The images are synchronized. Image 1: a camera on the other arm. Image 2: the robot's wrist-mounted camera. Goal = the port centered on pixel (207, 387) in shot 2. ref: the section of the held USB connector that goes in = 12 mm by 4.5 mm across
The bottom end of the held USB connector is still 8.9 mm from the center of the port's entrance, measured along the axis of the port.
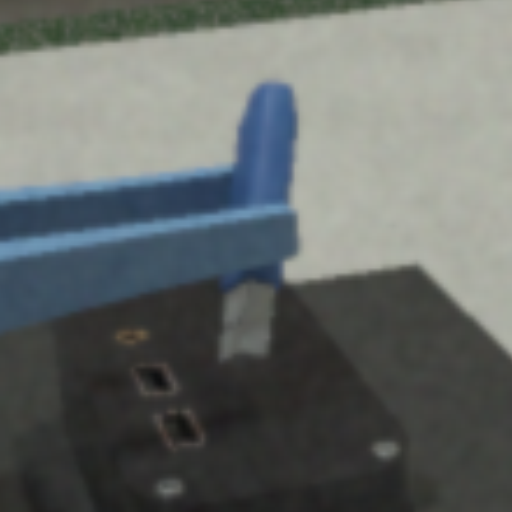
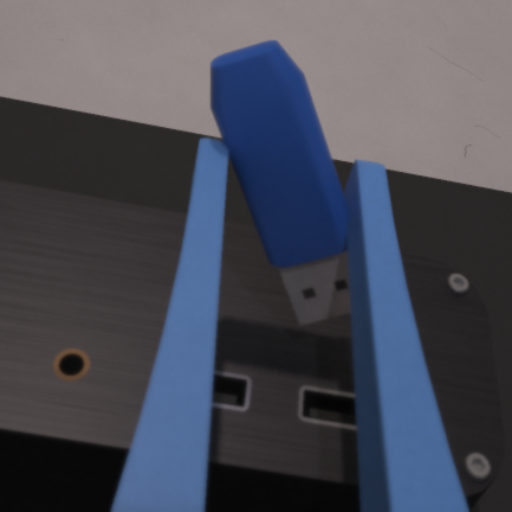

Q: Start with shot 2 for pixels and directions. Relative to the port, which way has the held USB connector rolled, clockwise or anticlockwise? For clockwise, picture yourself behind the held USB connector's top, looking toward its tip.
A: anticlockwise

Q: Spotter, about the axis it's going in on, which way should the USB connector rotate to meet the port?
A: Clockwise

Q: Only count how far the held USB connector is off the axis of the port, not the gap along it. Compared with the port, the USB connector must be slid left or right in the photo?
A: Left

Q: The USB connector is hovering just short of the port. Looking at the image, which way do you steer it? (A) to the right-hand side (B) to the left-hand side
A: B

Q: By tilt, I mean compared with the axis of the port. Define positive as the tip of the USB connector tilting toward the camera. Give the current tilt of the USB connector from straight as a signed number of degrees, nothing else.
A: 13

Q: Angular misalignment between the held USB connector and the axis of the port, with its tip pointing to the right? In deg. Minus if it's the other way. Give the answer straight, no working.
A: 33

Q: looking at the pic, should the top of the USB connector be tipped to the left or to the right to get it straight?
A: right

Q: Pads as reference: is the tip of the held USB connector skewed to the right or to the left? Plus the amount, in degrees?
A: right, 28°

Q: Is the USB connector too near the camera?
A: No

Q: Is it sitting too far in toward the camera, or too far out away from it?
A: Too far out away from it

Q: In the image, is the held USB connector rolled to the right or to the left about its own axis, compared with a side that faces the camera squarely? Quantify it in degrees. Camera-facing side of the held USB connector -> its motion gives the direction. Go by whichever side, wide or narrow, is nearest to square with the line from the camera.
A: left, 10°

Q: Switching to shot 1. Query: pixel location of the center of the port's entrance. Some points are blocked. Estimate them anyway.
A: [154, 379]

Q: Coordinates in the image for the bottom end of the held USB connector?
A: [242, 360]

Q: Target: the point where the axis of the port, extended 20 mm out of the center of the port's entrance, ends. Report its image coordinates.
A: [143, 271]

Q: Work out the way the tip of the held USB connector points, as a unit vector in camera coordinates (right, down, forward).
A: [-0.10, 0.99, -0.12]

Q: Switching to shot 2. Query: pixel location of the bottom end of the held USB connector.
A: [334, 309]

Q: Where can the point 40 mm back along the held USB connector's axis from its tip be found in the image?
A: [257, 90]

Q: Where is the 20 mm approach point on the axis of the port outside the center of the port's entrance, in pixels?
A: [226, 314]

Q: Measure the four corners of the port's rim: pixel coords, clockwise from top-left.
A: [171, 367], [247, 379], [244, 407], [166, 394]

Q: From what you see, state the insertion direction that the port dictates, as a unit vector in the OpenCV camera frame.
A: [-0.19, 0.74, 0.64]

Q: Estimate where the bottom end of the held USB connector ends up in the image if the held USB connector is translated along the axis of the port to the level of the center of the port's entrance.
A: [322, 339]

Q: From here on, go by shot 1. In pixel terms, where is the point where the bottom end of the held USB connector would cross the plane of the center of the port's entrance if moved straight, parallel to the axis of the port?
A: [246, 409]
